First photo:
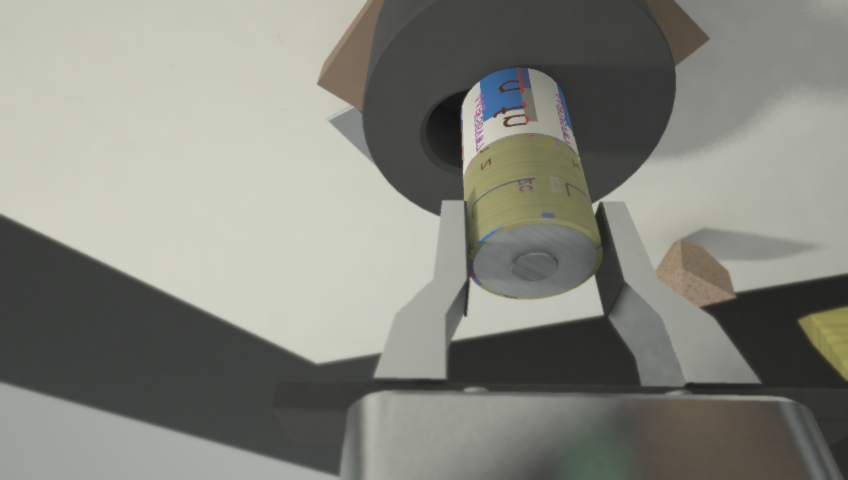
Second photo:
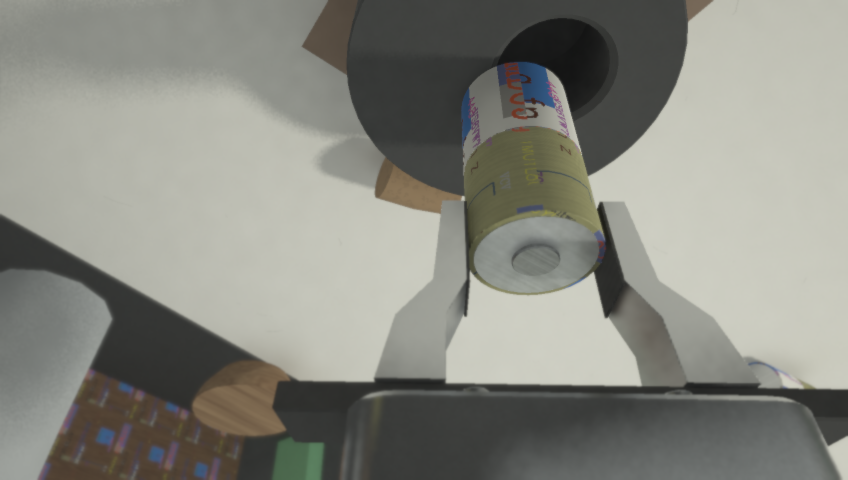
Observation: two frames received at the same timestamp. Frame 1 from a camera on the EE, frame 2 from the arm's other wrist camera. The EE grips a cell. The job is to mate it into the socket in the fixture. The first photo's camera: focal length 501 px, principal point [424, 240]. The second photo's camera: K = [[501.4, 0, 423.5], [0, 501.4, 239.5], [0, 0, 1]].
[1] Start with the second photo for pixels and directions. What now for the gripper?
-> Shift the cell 13.6 mm to the right and 6.7 mm toward the viewer. Then guide it straight in.
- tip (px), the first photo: [512, 112]
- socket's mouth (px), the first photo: [476, 136]
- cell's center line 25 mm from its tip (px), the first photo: [519, 165]
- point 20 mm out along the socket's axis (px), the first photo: [478, 176]
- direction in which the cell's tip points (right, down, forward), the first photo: [0.02, -0.77, 0.64]
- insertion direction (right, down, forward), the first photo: [0.02, -0.77, 0.64]
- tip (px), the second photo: [512, 108]
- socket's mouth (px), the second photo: [552, 76]
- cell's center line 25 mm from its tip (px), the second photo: [520, 159]
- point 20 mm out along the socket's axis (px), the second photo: [562, 116]
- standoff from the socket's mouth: 1.4 mm
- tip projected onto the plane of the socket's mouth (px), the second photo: [512, 105]
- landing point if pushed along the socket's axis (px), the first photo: [511, 110]
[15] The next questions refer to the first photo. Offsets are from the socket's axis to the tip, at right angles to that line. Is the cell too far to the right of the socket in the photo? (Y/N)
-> Y
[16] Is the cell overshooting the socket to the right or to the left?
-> right
